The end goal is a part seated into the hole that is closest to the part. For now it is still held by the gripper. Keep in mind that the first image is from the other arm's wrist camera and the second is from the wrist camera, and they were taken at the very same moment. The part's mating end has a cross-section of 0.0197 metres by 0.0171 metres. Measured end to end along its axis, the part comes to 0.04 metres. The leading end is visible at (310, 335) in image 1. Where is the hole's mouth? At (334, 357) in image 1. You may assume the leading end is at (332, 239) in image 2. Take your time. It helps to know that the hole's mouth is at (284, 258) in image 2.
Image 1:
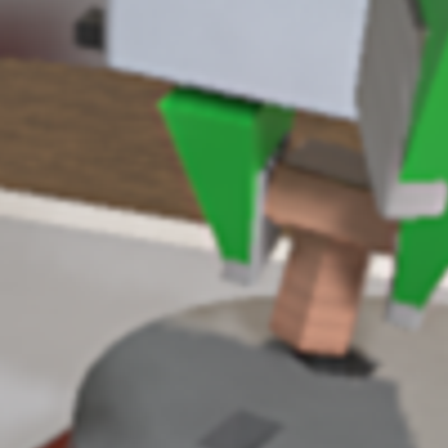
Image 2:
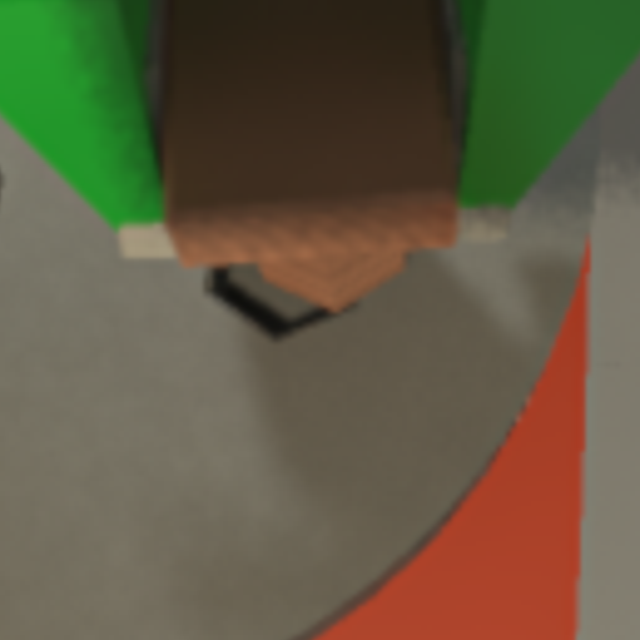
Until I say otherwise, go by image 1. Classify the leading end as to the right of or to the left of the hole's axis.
left

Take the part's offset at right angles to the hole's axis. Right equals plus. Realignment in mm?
6.1 mm

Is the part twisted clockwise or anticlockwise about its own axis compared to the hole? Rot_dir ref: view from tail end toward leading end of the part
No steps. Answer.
anticlockwise
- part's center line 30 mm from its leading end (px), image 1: (343, 208)
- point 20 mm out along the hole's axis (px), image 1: (351, 273)
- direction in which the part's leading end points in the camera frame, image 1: [-0.20, 0.92, 0.33]
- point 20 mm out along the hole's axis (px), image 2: (277, 192)
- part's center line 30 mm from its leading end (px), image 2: (311, 126)
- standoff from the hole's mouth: 3.9 mm
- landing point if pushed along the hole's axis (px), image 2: (332, 251)
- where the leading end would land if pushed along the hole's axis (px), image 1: (307, 351)

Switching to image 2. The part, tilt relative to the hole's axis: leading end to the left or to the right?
right
